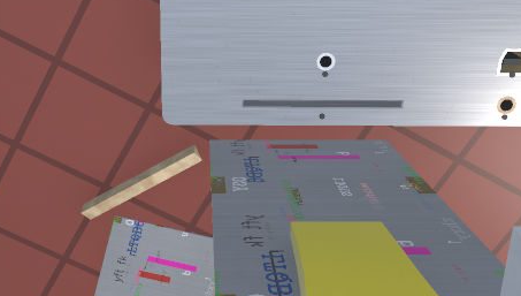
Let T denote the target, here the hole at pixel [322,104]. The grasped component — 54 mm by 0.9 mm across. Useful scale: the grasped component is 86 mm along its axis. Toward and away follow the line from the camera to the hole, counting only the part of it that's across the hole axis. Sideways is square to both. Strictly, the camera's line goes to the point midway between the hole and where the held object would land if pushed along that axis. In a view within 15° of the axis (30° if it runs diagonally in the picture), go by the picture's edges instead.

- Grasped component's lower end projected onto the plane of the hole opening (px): (285, 105)
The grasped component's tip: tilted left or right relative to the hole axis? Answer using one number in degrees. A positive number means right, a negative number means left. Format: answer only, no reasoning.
-3
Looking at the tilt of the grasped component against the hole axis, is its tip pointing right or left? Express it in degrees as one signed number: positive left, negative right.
3
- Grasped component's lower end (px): (297, 141)
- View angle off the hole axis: 25°
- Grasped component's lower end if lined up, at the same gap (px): (340, 139)
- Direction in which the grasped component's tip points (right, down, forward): [0.00, -0.20, 0.98]
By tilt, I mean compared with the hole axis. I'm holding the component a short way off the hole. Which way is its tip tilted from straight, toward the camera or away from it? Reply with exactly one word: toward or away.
away
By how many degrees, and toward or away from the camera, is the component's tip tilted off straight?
7 degrees, away from the camera.
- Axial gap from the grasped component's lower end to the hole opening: 28.4 mm
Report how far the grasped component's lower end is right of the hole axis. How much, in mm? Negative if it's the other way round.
-12.0
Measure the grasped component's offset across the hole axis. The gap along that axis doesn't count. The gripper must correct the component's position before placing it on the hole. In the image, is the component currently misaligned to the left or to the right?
To the left
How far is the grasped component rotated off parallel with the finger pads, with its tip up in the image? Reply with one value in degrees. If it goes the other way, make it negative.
-7
